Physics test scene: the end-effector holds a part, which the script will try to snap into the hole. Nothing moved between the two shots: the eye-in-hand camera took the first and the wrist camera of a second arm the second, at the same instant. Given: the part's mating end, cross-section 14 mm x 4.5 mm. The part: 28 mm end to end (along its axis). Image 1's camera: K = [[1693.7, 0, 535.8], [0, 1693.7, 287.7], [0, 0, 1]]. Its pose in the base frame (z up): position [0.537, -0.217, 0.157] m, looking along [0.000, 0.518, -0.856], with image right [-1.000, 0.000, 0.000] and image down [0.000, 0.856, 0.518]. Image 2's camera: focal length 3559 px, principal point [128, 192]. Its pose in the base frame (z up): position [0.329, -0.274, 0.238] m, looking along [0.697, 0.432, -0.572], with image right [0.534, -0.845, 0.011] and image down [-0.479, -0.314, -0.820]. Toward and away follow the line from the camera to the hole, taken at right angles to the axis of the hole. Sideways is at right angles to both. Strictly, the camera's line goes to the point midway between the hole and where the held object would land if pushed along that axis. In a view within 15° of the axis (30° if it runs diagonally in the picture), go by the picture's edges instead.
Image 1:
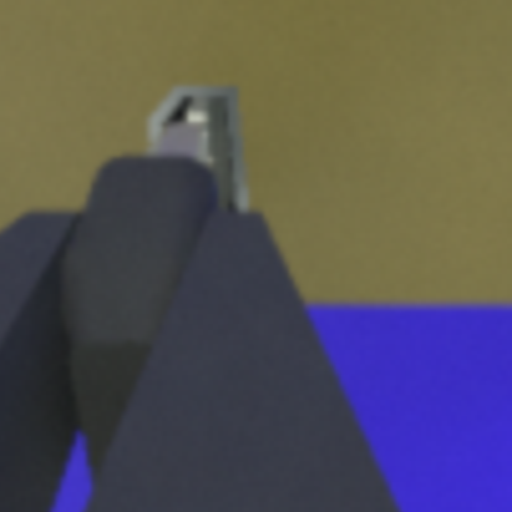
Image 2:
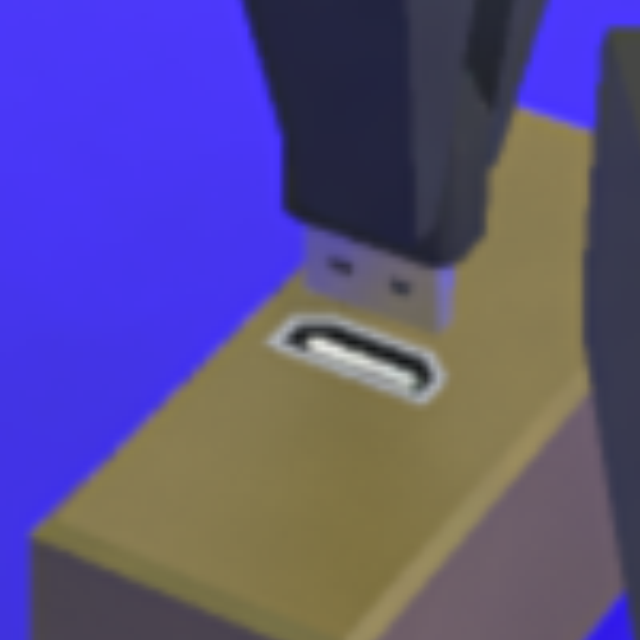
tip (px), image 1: [184, 204]
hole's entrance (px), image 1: [201, 181]
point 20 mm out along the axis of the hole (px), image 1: [152, 314]
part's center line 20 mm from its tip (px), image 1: [144, 353]
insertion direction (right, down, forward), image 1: [0.00, -0.52, 0.86]
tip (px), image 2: [381, 300]
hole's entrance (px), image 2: [362, 354]
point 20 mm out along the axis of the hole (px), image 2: [373, 177]
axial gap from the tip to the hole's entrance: 7 mm
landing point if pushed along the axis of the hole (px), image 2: [377, 360]
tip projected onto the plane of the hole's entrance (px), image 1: [200, 162]
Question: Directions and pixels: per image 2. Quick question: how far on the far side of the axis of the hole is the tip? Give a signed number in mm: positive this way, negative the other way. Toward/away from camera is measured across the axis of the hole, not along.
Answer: -1
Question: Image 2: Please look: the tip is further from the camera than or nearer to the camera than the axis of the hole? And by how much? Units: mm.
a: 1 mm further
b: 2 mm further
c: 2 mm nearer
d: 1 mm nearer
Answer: d
